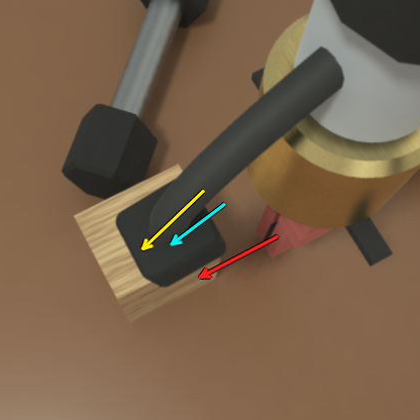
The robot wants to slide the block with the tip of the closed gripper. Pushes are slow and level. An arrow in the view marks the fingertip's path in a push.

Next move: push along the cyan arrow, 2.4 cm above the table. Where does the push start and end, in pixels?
From (224, 204) to (172, 244)

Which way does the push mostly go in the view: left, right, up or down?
left

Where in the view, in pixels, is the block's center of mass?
(152, 250)

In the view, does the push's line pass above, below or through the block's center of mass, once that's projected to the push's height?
Through it

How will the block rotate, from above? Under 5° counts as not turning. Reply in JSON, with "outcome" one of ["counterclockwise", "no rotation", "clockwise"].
{"outcome": "no rotation"}
